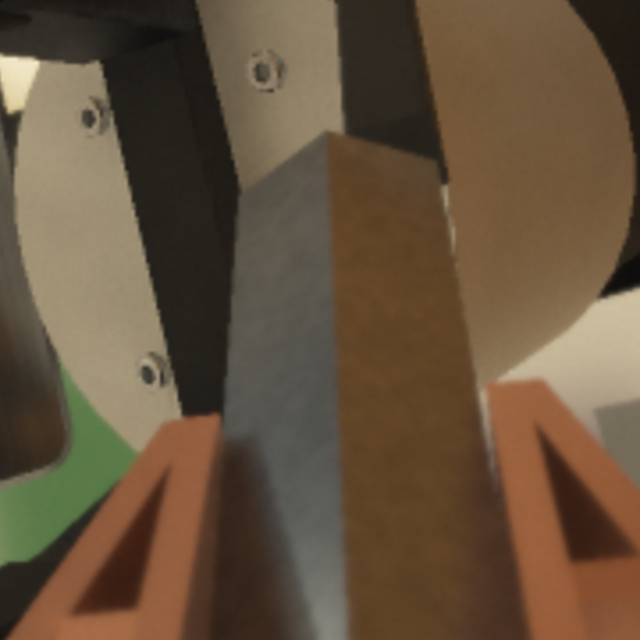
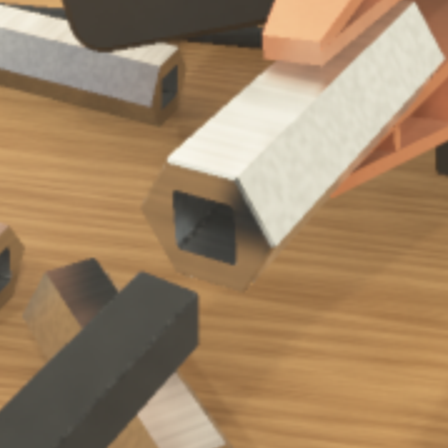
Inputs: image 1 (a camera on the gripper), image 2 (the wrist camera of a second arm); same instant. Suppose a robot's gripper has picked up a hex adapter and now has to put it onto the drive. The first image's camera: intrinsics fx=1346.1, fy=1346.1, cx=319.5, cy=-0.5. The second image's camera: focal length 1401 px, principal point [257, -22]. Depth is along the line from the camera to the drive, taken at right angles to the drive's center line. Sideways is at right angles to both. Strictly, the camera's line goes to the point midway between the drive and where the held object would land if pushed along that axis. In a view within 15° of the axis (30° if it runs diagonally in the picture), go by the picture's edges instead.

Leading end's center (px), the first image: [347, 223]
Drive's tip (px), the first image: [397, 158]
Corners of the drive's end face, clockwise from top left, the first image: [342, 132], [429, 110], [450, 183], [365, 205]
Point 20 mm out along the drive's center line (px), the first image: [420, 343]
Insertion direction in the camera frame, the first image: [-0.02, -0.43, 0.90]
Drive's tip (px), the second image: [168, 309]
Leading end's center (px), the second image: [204, 227]
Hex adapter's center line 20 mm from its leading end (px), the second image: [302, 129]
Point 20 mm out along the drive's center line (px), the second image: [273, 198]
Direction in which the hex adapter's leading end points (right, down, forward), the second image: [-0.48, 0.38, -0.79]
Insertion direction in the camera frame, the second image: [-0.48, 0.38, -0.79]
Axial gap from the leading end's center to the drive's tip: 7.9 mm
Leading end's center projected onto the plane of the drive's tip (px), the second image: [159, 273]
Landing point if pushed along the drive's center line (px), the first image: [343, 159]
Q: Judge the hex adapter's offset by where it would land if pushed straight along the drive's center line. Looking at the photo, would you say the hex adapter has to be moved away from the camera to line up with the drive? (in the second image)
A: Yes
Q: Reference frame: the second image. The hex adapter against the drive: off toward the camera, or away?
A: toward the camera
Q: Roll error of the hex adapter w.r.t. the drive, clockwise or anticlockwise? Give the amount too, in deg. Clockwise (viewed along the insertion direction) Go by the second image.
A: 5° clockwise
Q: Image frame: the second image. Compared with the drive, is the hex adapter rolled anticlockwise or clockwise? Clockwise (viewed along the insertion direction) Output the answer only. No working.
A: Clockwise
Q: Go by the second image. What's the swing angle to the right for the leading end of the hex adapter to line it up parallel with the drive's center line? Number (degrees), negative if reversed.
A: 0
